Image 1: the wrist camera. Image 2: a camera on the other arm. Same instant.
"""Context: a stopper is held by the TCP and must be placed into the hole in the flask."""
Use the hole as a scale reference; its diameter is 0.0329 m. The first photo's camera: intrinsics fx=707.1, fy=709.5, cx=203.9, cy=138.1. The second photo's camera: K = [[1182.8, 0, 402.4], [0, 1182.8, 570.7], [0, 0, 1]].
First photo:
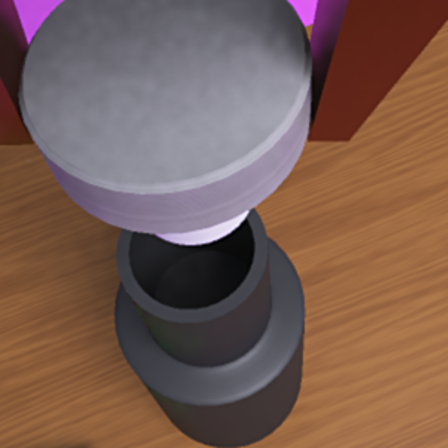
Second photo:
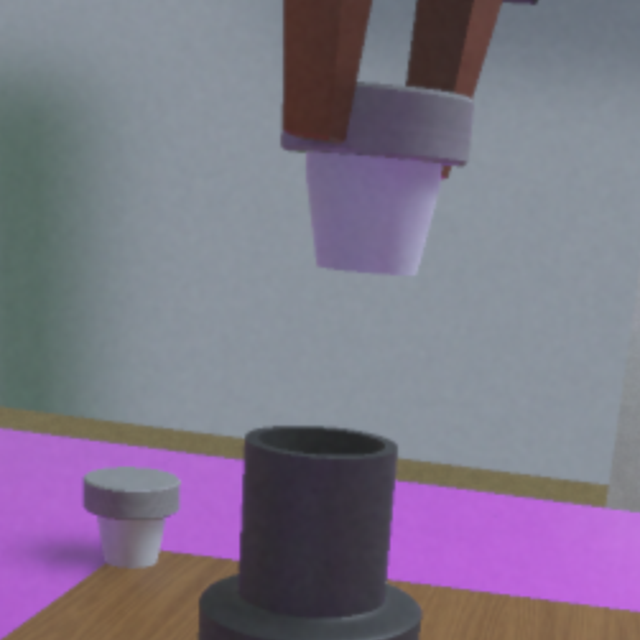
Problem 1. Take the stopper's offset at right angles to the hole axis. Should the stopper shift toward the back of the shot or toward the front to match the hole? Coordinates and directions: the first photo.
Toward the back
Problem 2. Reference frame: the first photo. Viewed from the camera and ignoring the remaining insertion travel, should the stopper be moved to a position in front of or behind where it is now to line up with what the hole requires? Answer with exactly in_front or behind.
behind
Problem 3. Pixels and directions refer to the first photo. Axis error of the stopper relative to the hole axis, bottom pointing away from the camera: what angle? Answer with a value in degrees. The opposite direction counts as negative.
0.0
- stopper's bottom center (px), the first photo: [193, 187]
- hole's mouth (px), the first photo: [191, 247]
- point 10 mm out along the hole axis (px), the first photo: [186, 231]
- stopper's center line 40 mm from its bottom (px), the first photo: [163, 63]
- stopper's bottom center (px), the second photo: [366, 269]
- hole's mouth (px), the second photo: [321, 441]
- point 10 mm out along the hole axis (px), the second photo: [324, 402]
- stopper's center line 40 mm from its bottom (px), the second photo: [379, 96]
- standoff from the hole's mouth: 43.5 mm
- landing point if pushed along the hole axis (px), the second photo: [354, 442]
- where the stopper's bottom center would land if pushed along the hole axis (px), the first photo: [213, 269]
